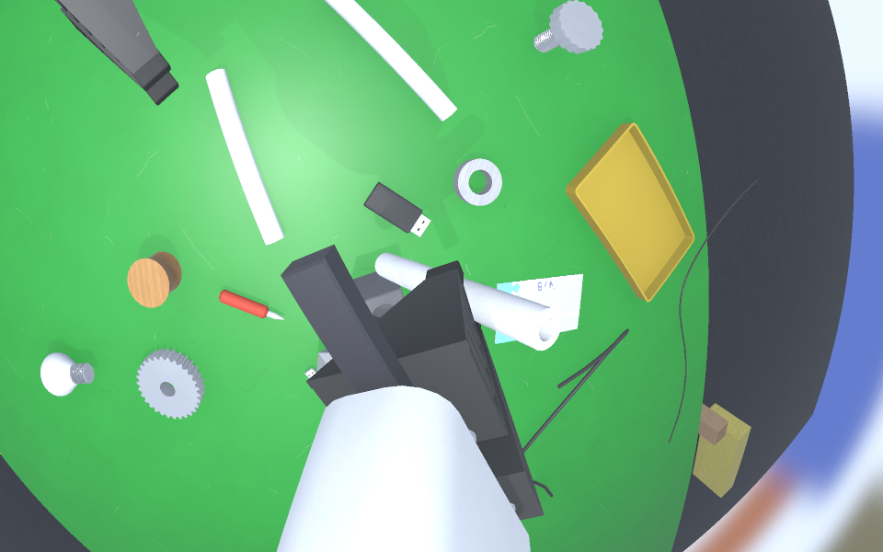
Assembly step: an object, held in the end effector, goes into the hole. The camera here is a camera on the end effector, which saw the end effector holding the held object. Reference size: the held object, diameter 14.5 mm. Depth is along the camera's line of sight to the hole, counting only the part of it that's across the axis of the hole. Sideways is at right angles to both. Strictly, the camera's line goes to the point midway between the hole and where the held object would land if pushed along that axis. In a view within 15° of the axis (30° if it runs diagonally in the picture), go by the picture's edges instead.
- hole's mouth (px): [385, 317]
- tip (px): [386, 265]
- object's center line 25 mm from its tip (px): [405, 272]
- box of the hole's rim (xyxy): [373, 305, 398, 329]
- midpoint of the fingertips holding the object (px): [454, 293]
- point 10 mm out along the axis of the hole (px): [388, 324]
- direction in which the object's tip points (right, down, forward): [-0.53, -0.19, 0.83]
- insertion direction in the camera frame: [-0.28, -0.27, 0.92]
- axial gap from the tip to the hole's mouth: 2.2 mm
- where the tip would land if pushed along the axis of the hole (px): [385, 264]
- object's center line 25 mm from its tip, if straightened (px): [393, 276]
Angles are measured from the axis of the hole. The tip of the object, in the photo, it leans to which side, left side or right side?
left
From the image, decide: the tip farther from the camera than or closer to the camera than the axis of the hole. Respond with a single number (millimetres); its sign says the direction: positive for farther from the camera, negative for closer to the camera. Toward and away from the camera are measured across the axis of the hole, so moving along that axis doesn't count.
-31.2
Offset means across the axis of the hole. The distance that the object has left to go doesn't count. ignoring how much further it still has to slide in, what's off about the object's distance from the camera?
it's too close
